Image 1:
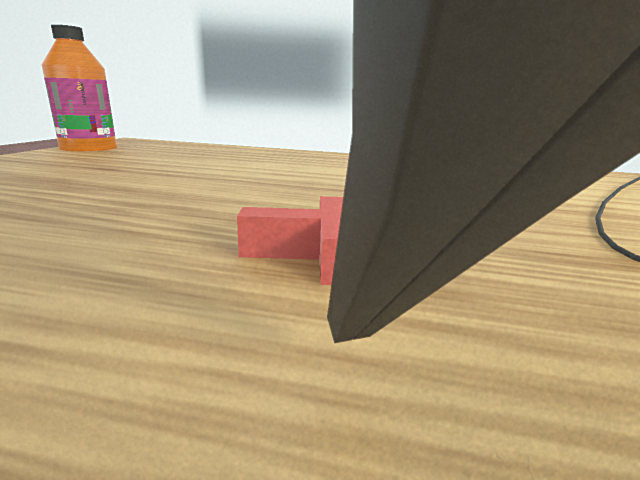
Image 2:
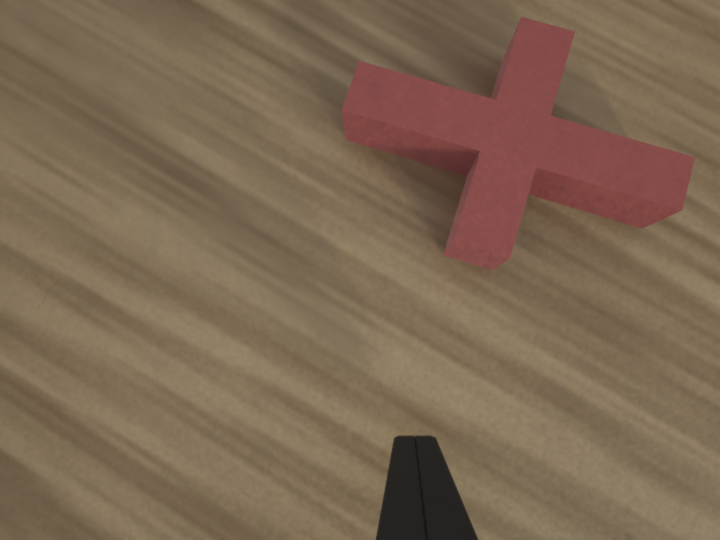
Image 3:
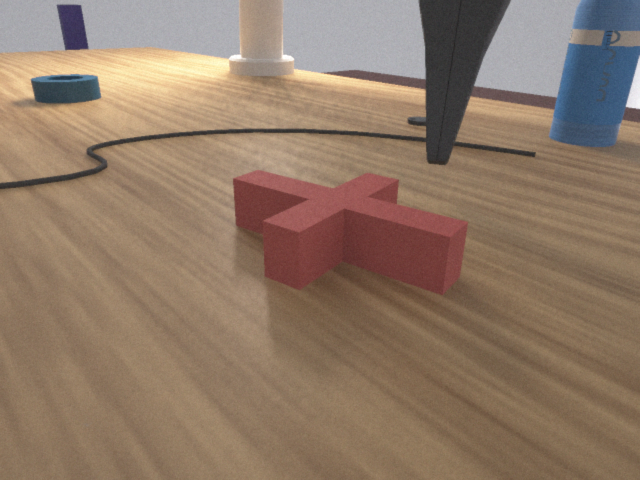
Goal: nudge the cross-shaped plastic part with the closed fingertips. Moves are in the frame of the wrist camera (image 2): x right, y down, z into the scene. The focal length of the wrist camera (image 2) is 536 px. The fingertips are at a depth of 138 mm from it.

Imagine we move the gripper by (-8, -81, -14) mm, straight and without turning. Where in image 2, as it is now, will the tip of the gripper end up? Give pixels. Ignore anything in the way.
(385, 112)

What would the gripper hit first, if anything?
Nothing
